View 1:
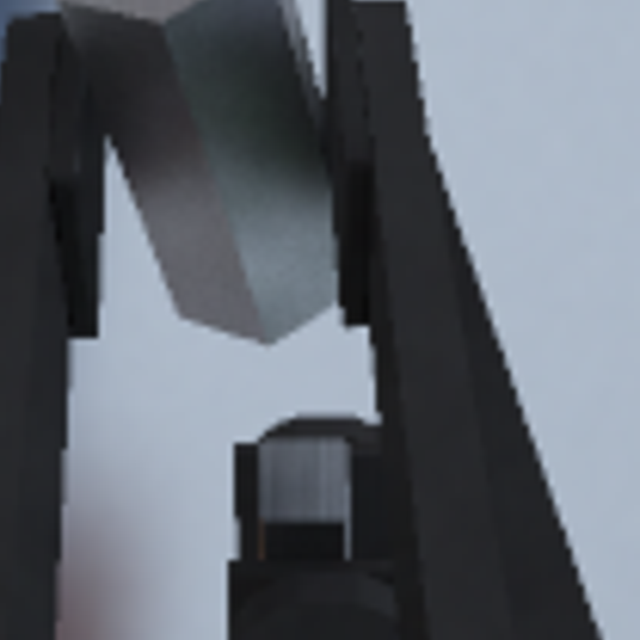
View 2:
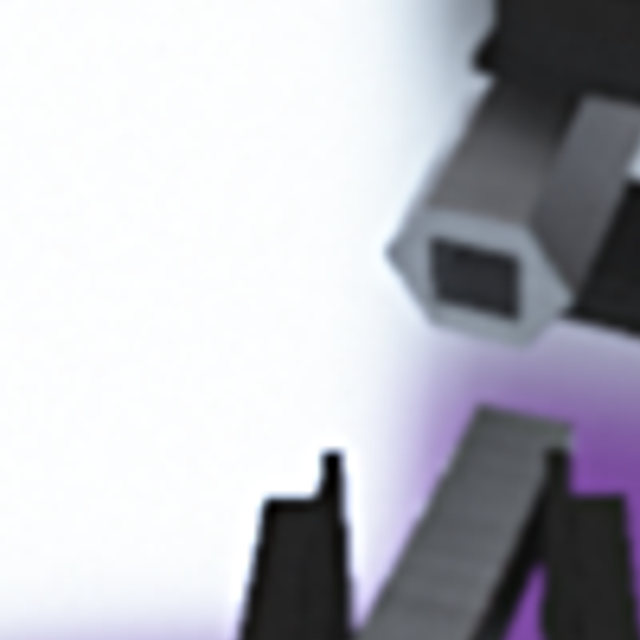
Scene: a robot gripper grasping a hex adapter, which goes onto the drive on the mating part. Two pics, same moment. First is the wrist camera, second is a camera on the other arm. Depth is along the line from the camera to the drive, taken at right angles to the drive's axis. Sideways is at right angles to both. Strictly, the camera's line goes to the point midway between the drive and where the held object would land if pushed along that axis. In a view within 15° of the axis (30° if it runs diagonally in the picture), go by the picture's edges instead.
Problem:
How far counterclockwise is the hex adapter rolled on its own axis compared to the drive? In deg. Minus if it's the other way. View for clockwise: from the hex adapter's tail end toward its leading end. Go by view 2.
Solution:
3
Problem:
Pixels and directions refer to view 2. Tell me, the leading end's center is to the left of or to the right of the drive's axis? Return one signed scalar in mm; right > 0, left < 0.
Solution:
-12.0
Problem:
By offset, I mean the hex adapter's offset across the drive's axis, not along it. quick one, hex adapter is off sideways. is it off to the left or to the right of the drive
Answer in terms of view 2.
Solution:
to the left
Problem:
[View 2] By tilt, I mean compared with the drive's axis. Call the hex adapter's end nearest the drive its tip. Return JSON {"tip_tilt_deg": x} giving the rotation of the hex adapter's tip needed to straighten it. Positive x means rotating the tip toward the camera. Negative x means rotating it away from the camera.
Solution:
{"tip_tilt_deg": 10}
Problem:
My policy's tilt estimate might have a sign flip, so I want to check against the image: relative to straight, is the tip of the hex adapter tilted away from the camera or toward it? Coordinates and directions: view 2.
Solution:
The tip is tilted away from the camera.
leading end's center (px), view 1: (266, 264)
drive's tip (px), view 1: (303, 478)
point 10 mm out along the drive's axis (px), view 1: (302, 421)
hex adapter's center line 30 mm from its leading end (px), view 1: (200, 57)
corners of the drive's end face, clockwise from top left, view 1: (258, 440), (348, 440), (350, 519), (257, 518)
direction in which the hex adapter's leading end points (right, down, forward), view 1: [0.21, 0.73, 0.65]
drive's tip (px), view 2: (522, 451)
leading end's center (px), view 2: (475, 279)
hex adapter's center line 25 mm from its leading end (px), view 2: (549, 126)
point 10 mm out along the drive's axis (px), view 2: (552, 388)
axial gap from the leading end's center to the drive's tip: 20.6 mm
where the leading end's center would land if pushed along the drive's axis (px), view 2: (406, 398)
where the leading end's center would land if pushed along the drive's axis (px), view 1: (270, 387)
